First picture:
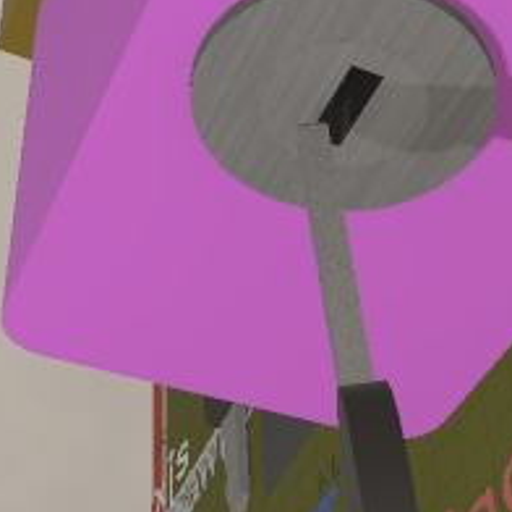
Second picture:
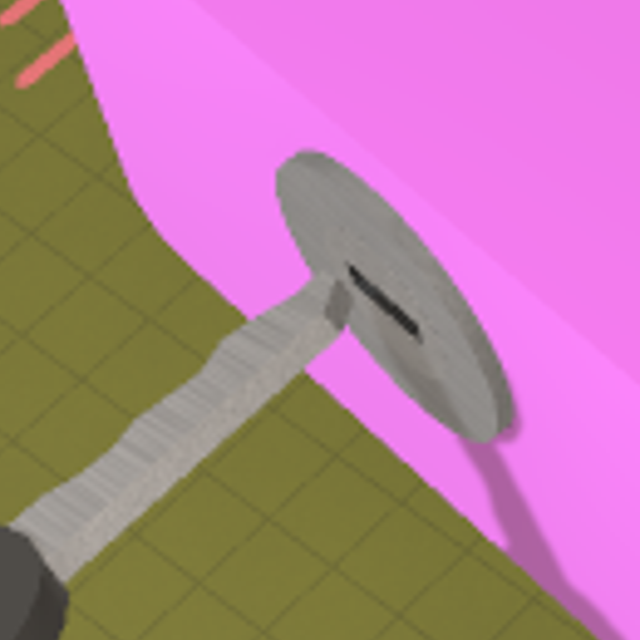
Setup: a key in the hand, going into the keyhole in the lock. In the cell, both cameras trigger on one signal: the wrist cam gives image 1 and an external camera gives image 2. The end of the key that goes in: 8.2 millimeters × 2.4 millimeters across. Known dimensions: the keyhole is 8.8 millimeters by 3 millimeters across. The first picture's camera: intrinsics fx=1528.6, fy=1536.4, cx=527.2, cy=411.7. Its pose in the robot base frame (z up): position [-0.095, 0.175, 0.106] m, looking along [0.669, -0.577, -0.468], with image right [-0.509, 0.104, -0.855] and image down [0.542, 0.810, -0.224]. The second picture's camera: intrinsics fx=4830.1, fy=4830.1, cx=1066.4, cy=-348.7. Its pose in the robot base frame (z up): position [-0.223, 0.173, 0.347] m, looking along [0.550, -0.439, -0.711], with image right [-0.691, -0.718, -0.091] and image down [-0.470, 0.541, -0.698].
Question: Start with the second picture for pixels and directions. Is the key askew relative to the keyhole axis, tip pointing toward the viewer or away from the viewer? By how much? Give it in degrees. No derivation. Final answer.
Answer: 5° toward

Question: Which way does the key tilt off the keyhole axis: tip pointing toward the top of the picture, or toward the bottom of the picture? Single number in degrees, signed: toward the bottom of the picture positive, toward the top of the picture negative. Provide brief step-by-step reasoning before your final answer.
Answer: Tip at (339, 283)
30 mm back along its center line: (24, 563)
If it were straight, that would be at (8, 536)
The difference has a component of 31.5 px toward the bottom of the picture
At about 14.03 px/mm, that's 31.5 / 14.03 = 2.2 mm
Its rear end leans asin(2.2 / 30) = 4° that way, so its tip points toward the top of the picture
Answer: -4

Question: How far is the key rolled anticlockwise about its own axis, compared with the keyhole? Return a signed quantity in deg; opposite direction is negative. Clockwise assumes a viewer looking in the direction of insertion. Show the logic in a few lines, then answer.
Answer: Across its tip, its midline runs from (330, 272) to (348, 295)
Matched to the keyhole, that would run from (334, 275) to (343, 292)
So it's rolled about 27° anticlockwise
Answer: 27

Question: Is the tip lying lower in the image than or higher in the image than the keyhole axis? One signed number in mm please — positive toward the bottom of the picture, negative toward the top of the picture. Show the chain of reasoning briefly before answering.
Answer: Tip at (339, 283), keyhole at (385, 303)
Gap along the axis ≈ 2.0 mm
Pushed straight in, it lands at (360, 268)
Its miss has a component of 43.0 px toward the top of the picture
Scale that way ≈ 13.52 px/mm
Offset = 43.0 / 13.52 = 3.2 mm
Answer: -3.2
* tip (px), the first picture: (310, 133)
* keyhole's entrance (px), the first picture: (345, 106)
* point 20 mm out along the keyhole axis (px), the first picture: (354, 288)
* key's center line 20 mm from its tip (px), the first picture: (344, 323)
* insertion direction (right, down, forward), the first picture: [-0.10, -0.81, 0.58]
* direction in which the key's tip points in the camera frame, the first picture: [-0.20, -0.82, 0.53]
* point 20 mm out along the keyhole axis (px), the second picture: (169, 469)
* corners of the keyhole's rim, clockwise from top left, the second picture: (345, 258), (417, 323), (425, 347), (353, 283)
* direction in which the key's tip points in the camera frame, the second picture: [0.70, -0.62, 0.36]
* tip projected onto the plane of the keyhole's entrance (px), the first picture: (310, 117)

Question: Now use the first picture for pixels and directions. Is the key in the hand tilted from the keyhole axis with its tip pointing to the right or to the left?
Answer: left

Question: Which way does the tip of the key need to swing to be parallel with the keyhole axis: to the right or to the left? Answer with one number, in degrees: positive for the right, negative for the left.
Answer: 6

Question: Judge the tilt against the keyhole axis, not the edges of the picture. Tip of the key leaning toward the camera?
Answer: Yes

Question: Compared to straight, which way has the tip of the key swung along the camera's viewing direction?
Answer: Toward the camera
